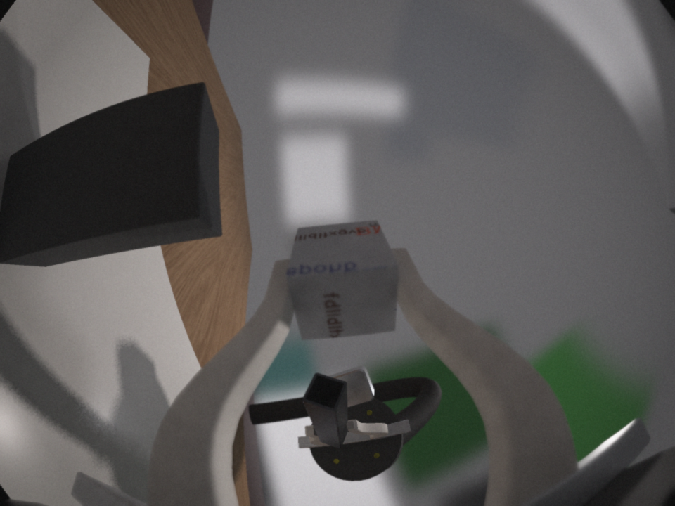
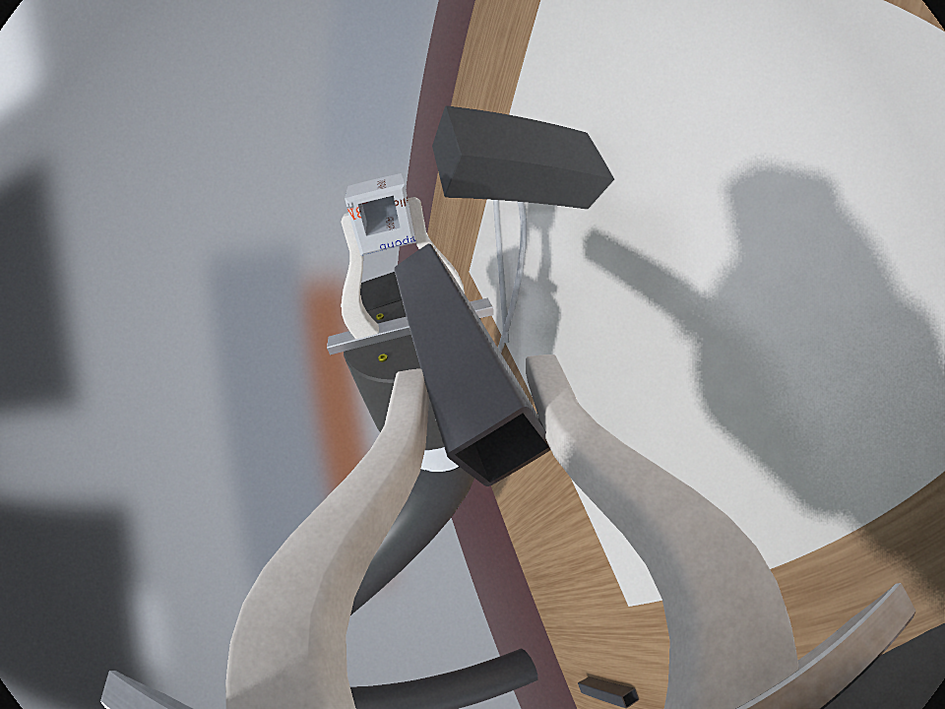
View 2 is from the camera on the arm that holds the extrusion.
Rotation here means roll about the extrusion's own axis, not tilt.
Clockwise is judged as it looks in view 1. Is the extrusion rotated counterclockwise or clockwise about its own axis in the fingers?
clockwise
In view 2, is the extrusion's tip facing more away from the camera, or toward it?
away
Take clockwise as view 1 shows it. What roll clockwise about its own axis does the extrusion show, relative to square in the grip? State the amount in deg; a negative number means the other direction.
24
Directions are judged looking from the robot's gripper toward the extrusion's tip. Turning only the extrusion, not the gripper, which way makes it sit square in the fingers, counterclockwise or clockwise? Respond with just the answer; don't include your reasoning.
clockwise
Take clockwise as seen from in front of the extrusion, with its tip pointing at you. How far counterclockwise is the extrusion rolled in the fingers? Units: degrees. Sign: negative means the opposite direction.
-24
